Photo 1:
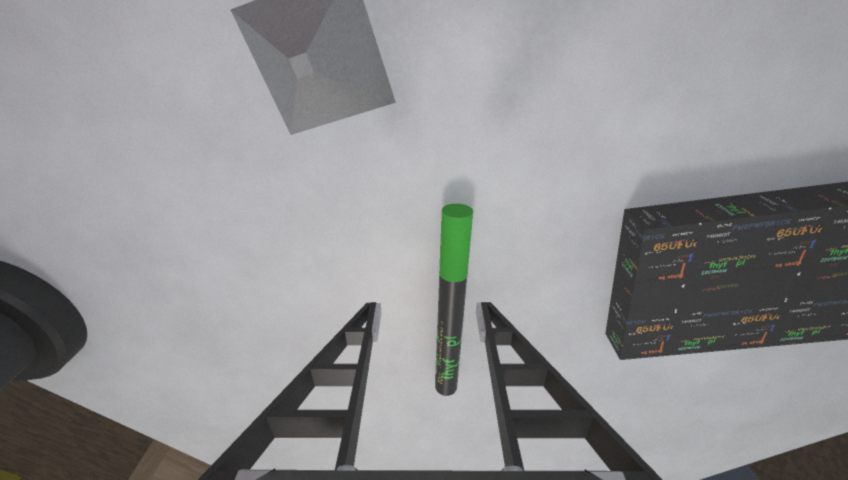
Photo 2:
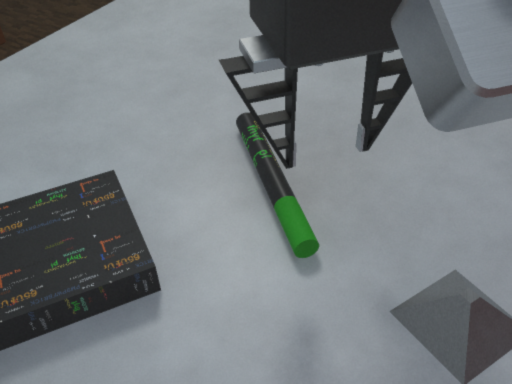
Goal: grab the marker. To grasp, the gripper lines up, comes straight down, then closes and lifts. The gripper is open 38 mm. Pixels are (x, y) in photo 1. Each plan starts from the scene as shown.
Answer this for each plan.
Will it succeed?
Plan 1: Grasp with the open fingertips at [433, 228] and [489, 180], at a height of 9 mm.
No.
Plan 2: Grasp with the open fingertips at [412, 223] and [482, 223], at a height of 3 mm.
Yes.
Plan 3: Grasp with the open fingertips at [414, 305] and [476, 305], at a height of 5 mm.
Yes.
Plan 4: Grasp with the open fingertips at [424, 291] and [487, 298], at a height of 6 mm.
Yes.
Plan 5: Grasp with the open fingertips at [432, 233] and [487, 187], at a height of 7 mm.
No.
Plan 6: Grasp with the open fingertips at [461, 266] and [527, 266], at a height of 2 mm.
No.
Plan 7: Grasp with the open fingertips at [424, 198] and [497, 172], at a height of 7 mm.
No.
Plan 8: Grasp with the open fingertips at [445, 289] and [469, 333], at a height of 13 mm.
No.
